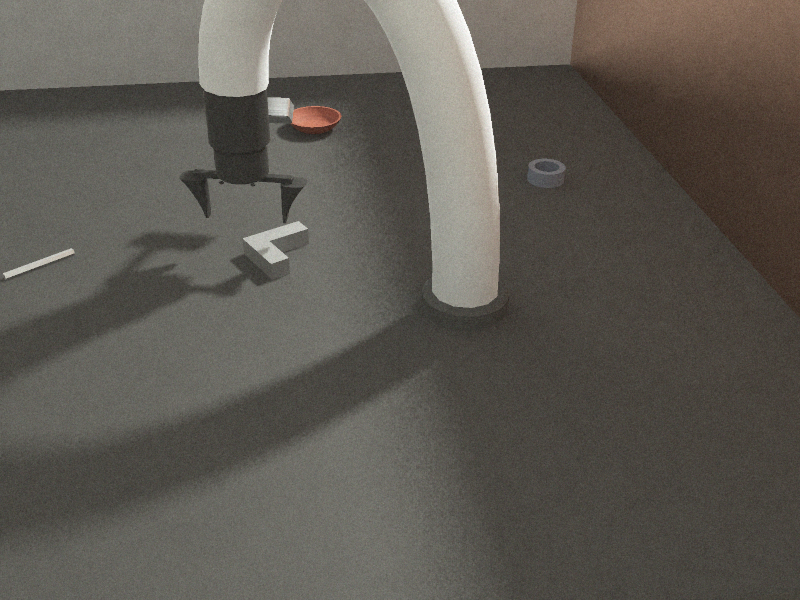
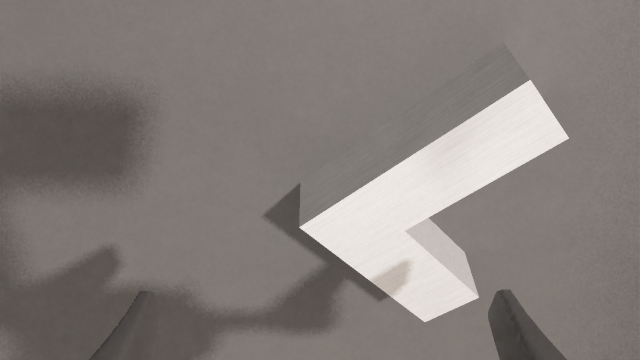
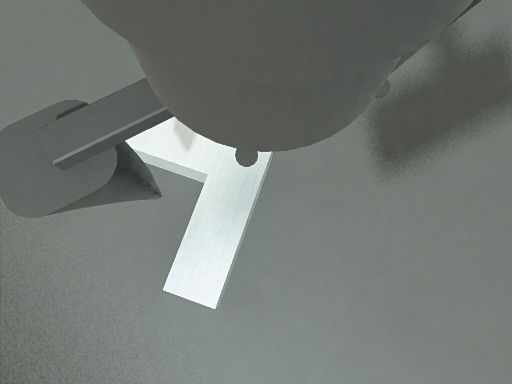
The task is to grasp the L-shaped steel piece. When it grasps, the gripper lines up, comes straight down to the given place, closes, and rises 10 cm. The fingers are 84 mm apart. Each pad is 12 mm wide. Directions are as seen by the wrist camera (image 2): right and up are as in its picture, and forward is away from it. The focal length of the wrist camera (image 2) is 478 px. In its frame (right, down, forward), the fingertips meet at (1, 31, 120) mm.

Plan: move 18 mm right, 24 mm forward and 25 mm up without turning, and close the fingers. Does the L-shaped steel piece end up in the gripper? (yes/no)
yes
